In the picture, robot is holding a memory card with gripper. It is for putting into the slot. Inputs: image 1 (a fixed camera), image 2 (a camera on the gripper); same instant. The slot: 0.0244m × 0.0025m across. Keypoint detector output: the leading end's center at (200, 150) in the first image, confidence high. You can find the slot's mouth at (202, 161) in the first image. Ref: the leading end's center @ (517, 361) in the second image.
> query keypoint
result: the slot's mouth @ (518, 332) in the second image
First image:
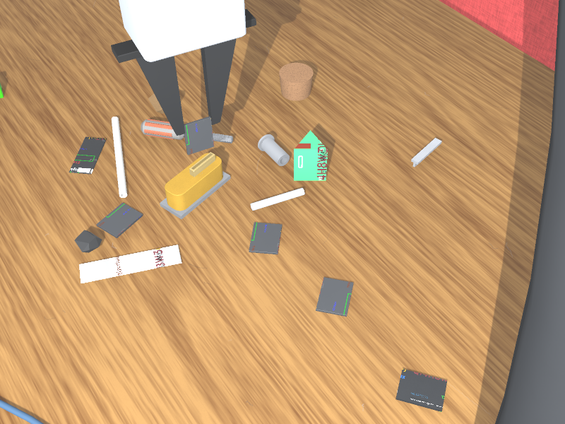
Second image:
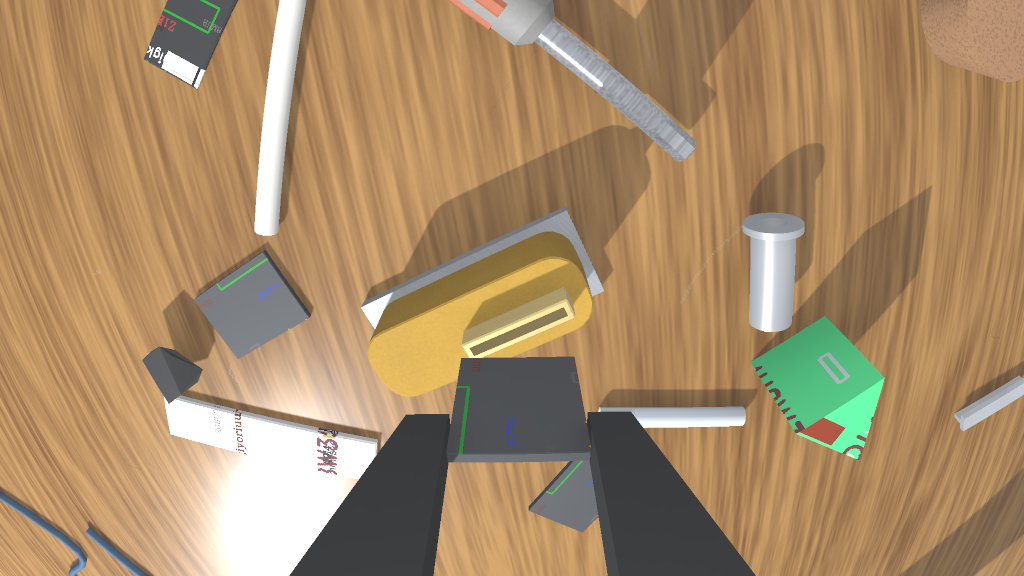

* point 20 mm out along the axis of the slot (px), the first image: (200, 143)
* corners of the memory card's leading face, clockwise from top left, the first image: (187, 153), (213, 145), (214, 146), (188, 155)
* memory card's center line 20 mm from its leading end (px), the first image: (198, 132)
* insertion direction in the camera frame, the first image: [0.00, 0.68, 0.73]
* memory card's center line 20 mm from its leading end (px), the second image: (518, 416)
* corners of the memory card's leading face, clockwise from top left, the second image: (461, 357), (574, 355), (574, 364), (461, 365)
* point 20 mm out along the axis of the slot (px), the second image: (519, 379)
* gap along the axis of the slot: 12.8 mm
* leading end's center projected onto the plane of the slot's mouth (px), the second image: (517, 332)
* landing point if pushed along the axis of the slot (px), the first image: (202, 161)

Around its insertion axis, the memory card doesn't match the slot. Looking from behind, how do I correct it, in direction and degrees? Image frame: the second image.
Counter-clockwise by 25.2°

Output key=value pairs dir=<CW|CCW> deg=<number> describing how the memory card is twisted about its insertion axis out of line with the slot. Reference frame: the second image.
dir=CW deg=25.2

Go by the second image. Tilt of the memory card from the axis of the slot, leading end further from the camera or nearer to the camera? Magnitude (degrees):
further, 0.8°

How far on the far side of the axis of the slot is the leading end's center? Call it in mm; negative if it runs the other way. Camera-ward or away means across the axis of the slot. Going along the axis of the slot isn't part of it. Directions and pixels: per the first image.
-0.1
